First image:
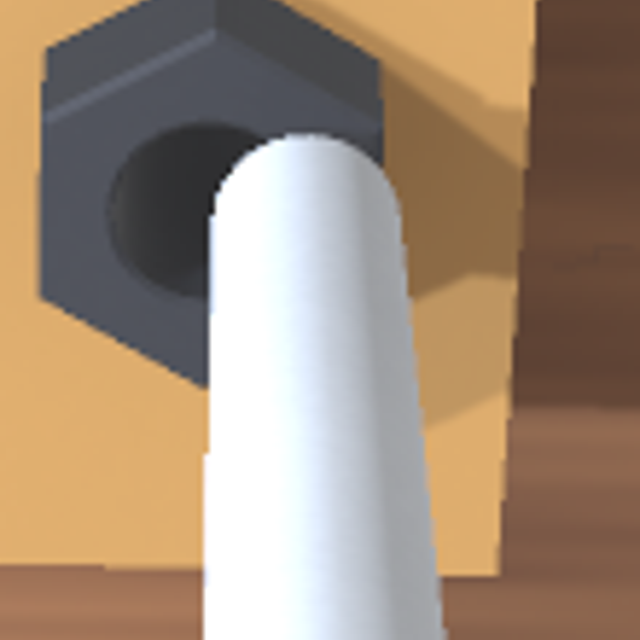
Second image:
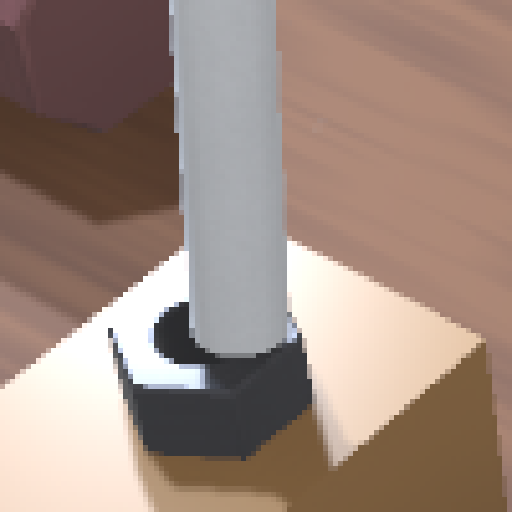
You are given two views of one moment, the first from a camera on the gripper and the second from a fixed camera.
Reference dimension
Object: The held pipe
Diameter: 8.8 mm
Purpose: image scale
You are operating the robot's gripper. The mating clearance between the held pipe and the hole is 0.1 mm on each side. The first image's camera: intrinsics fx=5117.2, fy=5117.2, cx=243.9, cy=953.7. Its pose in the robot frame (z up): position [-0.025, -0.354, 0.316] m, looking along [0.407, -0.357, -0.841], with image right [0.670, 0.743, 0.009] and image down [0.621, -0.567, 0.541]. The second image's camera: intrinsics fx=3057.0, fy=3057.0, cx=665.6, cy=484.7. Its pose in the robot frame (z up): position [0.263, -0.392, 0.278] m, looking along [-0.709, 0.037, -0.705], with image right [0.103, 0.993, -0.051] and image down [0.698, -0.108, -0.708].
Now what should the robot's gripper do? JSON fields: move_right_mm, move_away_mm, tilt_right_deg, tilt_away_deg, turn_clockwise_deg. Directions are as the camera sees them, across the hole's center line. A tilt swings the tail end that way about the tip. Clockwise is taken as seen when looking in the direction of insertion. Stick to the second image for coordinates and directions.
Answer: {"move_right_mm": -3.2, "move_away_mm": 3.3, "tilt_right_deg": -7, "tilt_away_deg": -7, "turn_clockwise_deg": 0}
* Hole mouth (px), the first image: (209, 215)
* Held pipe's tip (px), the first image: (306, 227)
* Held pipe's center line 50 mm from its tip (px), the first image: (321, 577)
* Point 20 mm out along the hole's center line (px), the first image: (210, 406)
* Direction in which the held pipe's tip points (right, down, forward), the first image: [0.00, -0.40, 0.92]
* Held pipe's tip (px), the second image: (240, 328)
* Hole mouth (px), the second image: (203, 330)
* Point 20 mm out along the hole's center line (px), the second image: (167, 158)
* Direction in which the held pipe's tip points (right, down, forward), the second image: [-0.04, 0.80, 0.60]
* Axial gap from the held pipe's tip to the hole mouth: 2.1 mm
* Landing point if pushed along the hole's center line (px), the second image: (243, 346)
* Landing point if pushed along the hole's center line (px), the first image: (305, 208)
